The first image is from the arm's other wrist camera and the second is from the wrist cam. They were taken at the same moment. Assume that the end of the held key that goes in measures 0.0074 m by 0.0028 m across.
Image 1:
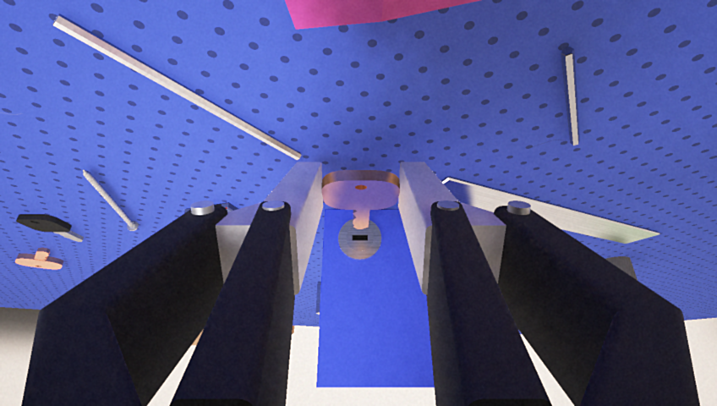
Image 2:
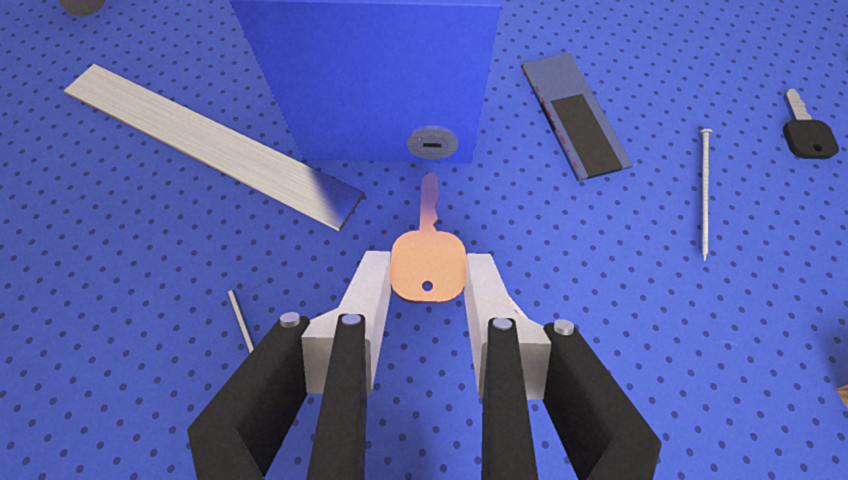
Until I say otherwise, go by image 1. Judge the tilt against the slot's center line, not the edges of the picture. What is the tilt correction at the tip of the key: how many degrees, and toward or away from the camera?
3° toward the camera
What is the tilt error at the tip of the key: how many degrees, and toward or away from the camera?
3° away from the camera
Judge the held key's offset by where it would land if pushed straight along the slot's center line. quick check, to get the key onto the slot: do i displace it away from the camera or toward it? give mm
toward the camera, 1 mm
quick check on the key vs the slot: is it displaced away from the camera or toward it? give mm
away from the camera, 1 mm
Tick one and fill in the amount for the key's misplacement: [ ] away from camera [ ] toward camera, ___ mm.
Away from camera, 1 mm
